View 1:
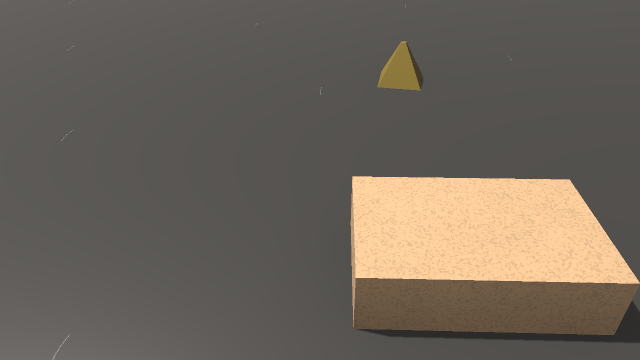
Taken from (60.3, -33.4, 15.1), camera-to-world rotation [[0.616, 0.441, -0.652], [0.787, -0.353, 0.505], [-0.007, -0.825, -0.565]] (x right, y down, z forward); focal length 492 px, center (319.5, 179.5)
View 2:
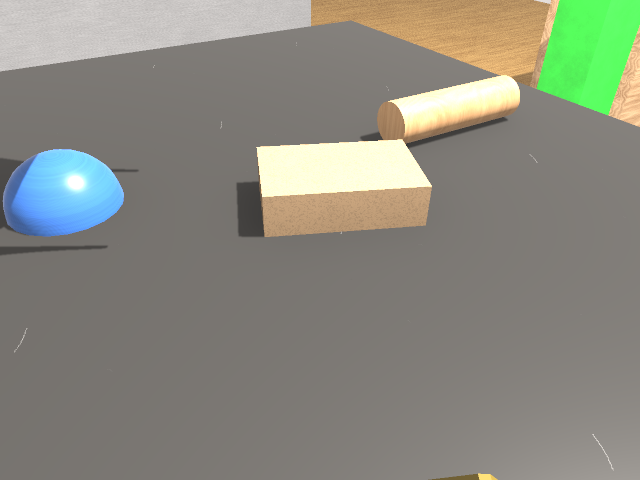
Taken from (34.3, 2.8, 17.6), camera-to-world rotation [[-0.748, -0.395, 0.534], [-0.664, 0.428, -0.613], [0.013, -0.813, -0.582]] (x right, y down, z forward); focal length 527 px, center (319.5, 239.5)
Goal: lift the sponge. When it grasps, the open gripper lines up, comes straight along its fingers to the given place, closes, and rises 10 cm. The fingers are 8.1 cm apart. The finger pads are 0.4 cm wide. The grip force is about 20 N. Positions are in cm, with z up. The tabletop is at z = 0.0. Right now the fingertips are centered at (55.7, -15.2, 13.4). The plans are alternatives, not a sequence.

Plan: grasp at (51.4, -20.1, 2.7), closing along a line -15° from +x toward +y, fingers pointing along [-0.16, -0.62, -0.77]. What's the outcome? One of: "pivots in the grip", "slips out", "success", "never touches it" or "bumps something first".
slips out

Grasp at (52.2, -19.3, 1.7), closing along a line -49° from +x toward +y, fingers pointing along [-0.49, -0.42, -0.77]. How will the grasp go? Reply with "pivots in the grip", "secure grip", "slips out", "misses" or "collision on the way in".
secure grip

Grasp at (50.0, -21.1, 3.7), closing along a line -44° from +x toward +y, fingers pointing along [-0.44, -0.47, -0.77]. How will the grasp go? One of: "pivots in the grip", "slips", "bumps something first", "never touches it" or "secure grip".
never touches it

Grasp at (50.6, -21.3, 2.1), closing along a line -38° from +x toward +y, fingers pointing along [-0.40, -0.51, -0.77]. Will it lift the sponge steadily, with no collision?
Yes.

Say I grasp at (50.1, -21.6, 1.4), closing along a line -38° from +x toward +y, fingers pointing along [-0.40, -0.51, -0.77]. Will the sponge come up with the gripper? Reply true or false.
true

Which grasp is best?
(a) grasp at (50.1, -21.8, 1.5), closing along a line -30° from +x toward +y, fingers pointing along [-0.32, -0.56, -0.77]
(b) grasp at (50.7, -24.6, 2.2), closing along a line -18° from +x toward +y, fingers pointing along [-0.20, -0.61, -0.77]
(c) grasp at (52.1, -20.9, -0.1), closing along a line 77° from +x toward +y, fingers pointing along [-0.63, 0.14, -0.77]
(a)

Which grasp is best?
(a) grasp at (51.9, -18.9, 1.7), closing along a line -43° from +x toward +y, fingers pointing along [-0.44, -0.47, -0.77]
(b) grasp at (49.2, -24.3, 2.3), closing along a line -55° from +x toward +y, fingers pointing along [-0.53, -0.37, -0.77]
(a)
